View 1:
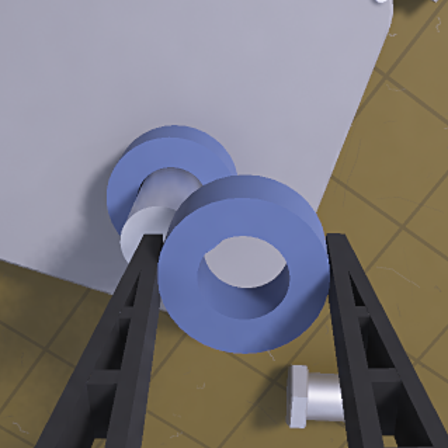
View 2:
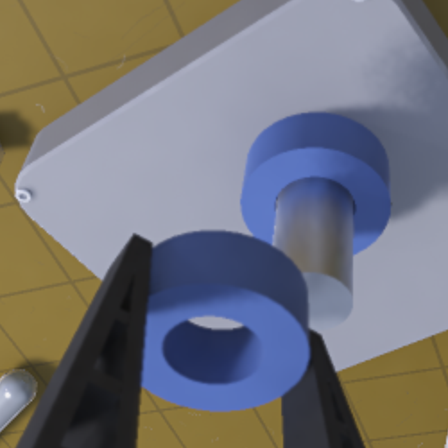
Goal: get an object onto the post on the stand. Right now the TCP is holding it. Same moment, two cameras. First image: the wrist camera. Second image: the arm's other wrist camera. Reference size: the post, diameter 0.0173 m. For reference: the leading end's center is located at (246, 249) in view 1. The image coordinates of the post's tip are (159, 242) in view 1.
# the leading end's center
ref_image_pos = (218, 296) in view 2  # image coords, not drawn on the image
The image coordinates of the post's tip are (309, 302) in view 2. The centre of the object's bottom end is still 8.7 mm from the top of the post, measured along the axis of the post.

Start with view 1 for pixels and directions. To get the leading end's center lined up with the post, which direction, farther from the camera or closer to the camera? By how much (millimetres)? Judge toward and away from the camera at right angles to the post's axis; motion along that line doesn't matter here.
5.2 mm farther
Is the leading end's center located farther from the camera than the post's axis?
No
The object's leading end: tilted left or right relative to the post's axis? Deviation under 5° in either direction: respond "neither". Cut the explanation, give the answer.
neither
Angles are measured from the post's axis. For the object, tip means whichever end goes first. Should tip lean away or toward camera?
away
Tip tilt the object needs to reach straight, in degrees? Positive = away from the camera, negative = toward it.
+2°
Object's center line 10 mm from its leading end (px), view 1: (244, 270)
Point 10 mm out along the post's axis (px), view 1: (153, 260)
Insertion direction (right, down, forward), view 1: [-0.02, -0.30, 0.95]
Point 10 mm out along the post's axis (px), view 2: (307, 340)
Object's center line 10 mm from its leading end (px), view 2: (214, 336)
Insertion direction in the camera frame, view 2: [0.10, -0.67, 0.74]
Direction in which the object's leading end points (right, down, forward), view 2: [0.05, -0.65, 0.75]
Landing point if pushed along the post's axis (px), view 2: (223, 264)
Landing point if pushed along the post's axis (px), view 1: (246, 234)
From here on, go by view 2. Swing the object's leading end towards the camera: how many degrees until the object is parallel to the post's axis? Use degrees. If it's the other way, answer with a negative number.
+1
